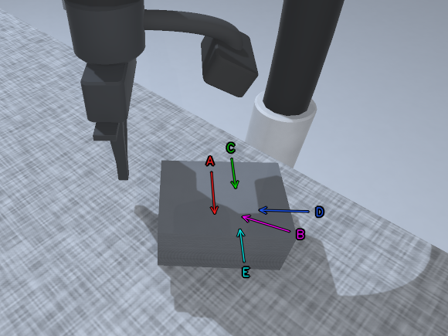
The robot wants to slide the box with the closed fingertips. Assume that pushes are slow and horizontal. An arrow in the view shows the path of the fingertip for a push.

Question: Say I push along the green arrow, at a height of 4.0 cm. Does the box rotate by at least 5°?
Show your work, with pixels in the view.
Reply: The push goes from (231, 158) to (235, 187).
In the view, it goes mostly down.
The center of mass is at (218, 213). Projected to the push's height, it's at (219, 206).
The push's line passes right of the center of mass.
Pushing down, right of the center of mass, turns it clockwise.
Answer: Yes.
